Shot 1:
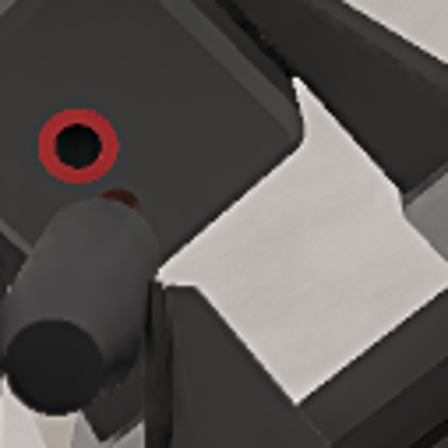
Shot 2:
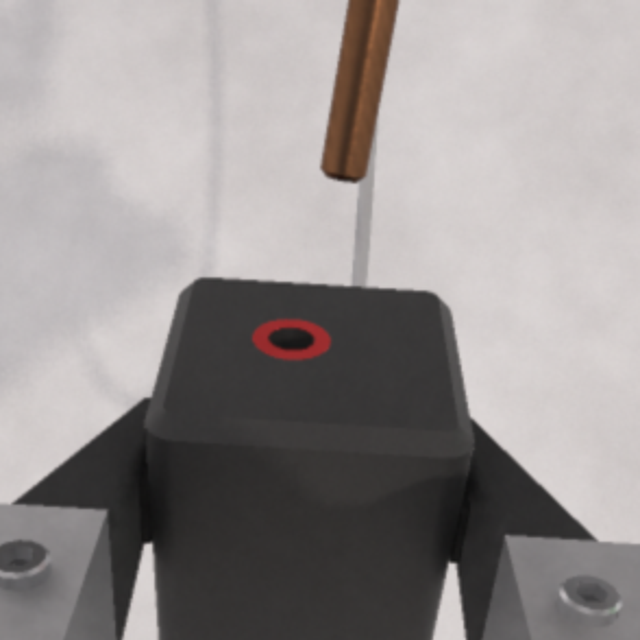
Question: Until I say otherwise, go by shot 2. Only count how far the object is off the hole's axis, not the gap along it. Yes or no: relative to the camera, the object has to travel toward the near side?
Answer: No

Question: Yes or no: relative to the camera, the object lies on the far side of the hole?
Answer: No

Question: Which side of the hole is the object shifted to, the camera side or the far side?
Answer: The camera side, 1.8 mm.

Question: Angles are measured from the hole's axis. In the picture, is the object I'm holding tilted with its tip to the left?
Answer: Yes

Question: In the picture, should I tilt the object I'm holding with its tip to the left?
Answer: No

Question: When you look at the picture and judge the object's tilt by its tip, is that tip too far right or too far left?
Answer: The tip is too far left.

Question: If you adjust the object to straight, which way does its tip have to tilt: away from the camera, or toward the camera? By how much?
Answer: Away from the camera, 14 degrees

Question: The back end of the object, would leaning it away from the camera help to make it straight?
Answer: No

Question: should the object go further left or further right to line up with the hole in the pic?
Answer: further left

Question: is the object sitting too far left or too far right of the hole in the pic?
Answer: too far right
